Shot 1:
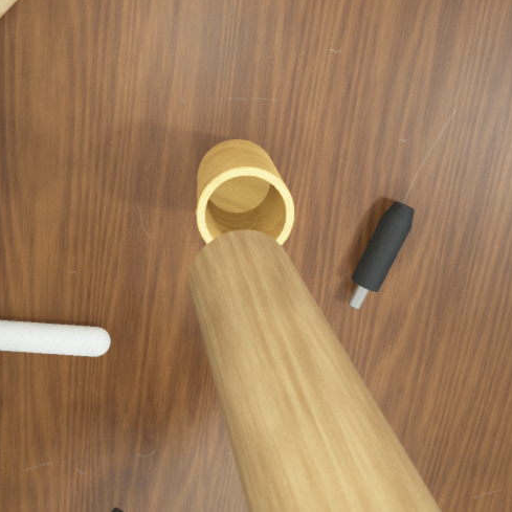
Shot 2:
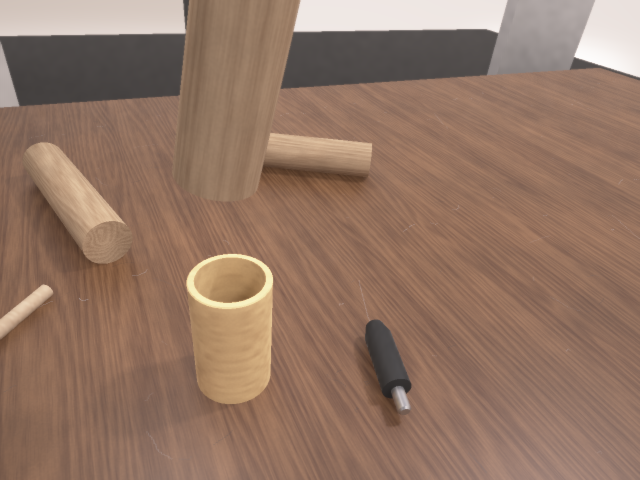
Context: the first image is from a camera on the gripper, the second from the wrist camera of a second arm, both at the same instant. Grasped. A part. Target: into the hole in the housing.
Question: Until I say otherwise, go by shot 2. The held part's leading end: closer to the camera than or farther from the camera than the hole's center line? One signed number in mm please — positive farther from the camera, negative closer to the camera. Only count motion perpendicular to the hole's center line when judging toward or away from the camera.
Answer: -4.3

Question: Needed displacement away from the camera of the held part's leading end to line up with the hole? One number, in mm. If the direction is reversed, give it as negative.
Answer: 4.3

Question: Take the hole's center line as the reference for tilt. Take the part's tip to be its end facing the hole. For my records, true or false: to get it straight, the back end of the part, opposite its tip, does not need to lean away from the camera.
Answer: False

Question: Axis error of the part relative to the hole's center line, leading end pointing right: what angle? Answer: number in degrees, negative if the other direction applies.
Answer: -11

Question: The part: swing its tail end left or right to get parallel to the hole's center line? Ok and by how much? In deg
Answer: 11° left
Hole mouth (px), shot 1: [245, 215]
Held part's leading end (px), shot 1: [240, 276]
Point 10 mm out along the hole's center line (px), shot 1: [248, 224]
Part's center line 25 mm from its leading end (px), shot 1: [264, 334]
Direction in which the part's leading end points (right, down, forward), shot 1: [-0.20, -0.41, 0.89]
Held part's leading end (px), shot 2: [216, 177]
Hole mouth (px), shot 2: [230, 278]
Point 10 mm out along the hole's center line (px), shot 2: [229, 256]
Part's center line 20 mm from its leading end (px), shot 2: [226, 115]
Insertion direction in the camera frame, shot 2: [-0.08, 0.82, 0.57]
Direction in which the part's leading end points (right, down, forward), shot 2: [-0.27, 0.77, 0.58]
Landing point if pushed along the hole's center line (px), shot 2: [222, 287]
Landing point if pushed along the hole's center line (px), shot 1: [231, 224]
